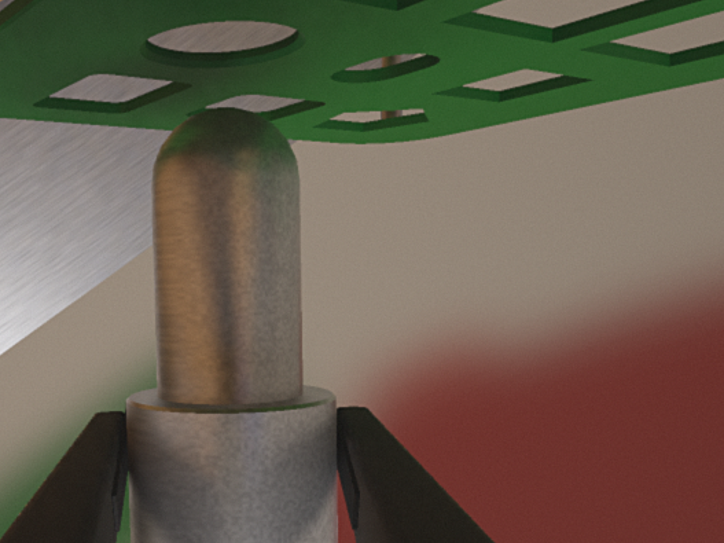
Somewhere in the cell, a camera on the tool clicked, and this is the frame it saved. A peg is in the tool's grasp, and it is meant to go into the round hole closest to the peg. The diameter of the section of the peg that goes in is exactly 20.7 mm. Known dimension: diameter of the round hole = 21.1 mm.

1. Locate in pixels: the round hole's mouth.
x=221, y=46

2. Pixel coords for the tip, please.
x=223, y=110

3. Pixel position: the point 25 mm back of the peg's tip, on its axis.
x=227, y=290

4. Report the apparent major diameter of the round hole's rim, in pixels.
153

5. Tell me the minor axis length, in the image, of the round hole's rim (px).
42

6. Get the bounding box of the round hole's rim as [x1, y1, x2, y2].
[145, 23, 299, 66]

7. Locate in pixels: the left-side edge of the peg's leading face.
x=208, y=110

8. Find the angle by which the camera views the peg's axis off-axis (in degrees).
79

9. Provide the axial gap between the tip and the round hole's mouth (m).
0.008

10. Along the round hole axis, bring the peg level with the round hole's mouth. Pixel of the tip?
x=221, y=47

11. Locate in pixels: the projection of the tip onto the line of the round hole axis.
x=223, y=109

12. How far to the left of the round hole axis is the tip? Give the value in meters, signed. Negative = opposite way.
0.000

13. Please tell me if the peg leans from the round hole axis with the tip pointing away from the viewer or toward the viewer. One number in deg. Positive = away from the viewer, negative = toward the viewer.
0

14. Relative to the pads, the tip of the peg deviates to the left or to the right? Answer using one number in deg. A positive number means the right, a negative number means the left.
0

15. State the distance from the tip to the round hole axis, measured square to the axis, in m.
0.000
